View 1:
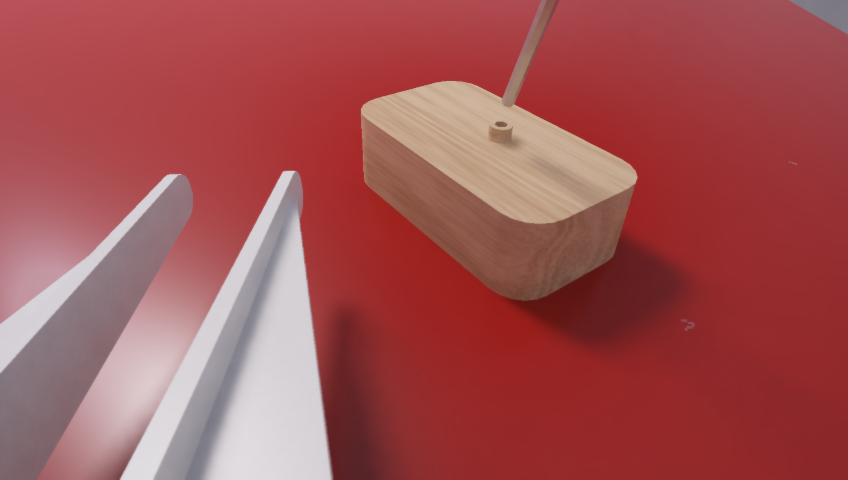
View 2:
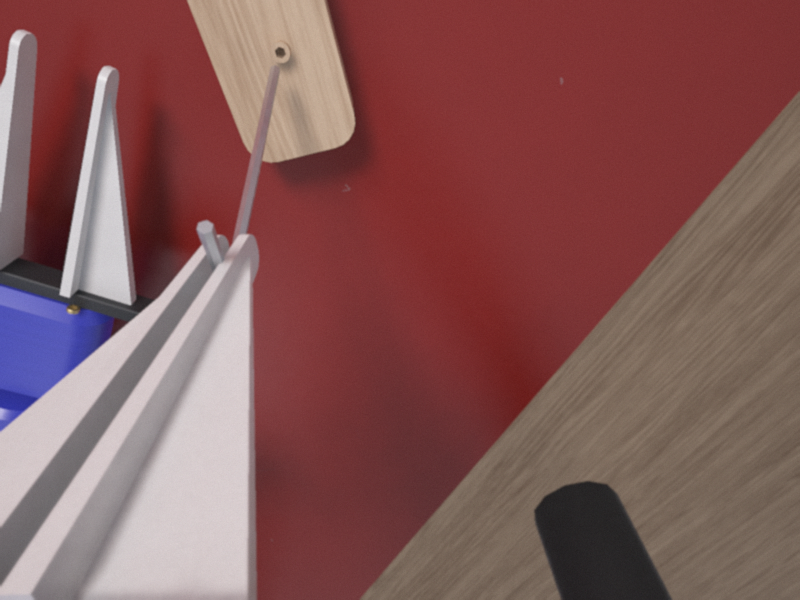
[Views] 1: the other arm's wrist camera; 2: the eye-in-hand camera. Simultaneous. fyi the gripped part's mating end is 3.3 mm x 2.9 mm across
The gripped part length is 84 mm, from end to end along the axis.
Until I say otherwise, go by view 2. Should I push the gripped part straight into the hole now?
Not yet. Swing the gripped part's back end 6.8° right and 29.1° up in the image, pivoting on its tip. Roll it 19.2° counterclockwise, as seen from its back end. Move the gripped part 1.3 mm right and 3.7 mm up in the image. Then slide it straight in.
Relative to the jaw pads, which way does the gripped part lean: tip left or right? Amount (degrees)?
2.1° right
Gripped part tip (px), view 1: [507, 102]
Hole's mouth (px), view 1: [501, 124]
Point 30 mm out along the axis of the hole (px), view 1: [515, 6]
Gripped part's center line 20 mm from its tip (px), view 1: [530, 47]
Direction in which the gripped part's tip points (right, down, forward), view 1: [-0.12, 0.38, 0.92]
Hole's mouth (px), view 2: [280, 52]
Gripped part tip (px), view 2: [275, 68]
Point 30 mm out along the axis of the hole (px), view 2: [270, 68]
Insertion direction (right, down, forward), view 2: [-0.11, -0.55, 0.83]
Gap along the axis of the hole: 7.9 mm
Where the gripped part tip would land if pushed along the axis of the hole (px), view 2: [277, 64]
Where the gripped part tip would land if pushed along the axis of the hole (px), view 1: [504, 131]
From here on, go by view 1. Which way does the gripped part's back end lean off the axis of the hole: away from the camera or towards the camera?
Towards
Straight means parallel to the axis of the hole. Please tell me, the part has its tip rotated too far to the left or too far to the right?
Too far to the left.
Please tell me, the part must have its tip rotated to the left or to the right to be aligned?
To the right.
